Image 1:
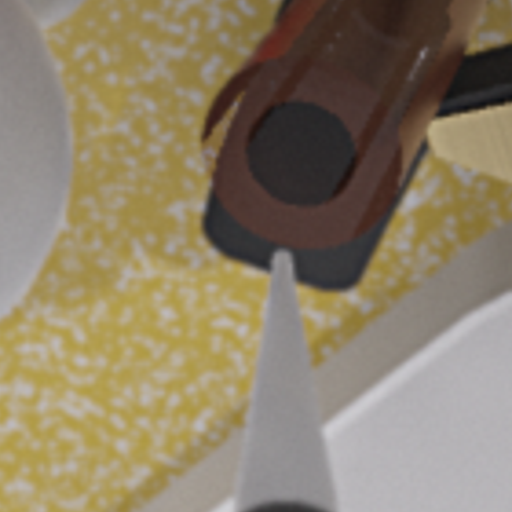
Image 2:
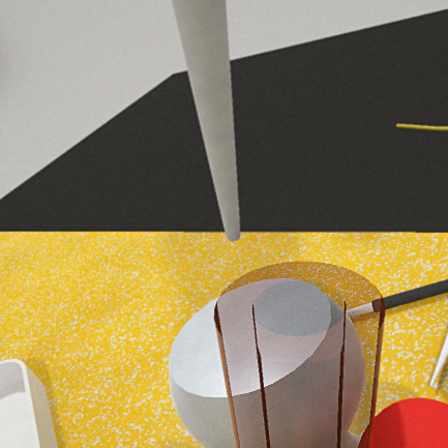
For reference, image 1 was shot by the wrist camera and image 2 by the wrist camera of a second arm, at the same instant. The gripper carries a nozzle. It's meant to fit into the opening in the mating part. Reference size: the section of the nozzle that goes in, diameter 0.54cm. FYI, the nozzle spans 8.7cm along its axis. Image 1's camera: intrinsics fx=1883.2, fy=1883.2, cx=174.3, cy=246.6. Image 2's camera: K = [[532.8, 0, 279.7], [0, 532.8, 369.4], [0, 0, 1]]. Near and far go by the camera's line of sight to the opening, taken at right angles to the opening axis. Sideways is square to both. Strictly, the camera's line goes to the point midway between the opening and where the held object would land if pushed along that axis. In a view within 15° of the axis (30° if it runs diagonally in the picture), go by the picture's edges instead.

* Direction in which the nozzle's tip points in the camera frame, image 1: [0.05, -0.31, 0.95]
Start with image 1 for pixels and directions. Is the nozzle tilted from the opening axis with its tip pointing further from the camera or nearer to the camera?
Further
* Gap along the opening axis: 5.6 mm
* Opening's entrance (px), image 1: [300, 154]
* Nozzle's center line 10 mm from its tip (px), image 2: [215, 113]
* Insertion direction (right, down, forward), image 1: [0.28, -0.40, 0.87]
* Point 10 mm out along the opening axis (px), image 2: [294, 186]
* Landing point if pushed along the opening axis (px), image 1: [301, 224]
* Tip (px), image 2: [233, 236]
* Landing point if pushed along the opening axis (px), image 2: [240, 297]
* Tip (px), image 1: [282, 257]
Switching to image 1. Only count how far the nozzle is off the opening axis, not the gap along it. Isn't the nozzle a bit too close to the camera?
No
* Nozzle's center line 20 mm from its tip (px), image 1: [283, 373]
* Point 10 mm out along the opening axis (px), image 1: [264, 211]
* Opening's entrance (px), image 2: [298, 306]
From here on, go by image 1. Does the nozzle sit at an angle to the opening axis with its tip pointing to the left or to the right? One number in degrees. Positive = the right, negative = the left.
-9.2
